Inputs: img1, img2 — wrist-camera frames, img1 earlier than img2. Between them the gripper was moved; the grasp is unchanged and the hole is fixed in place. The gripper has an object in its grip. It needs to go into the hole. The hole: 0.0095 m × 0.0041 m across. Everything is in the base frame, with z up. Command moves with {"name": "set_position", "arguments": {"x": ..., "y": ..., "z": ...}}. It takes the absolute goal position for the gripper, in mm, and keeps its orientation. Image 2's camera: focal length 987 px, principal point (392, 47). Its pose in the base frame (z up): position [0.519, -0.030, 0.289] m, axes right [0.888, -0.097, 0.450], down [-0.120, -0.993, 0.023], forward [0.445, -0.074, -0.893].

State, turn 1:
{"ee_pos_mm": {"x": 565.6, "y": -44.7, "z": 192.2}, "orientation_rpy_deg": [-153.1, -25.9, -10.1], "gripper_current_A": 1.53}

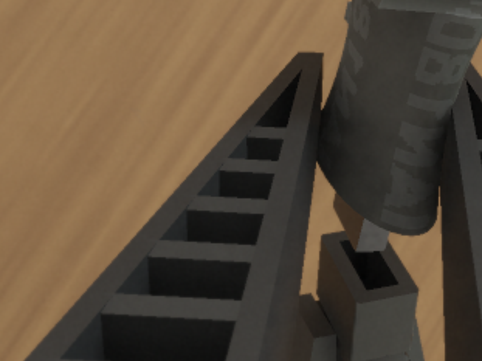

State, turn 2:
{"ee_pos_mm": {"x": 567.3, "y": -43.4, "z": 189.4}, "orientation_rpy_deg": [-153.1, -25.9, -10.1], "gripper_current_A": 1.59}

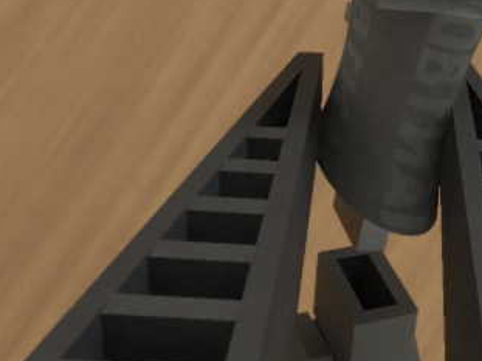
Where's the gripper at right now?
{"x": 567.3, "y": -43.4, "z": 189.4}
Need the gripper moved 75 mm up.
{"name": "set_position", "arguments": {"x": 567.3, "y": -43.4, "z": 264.4}}
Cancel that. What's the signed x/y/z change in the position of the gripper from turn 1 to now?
{"x": 1.7, "y": 1.3, "z": -2.8}
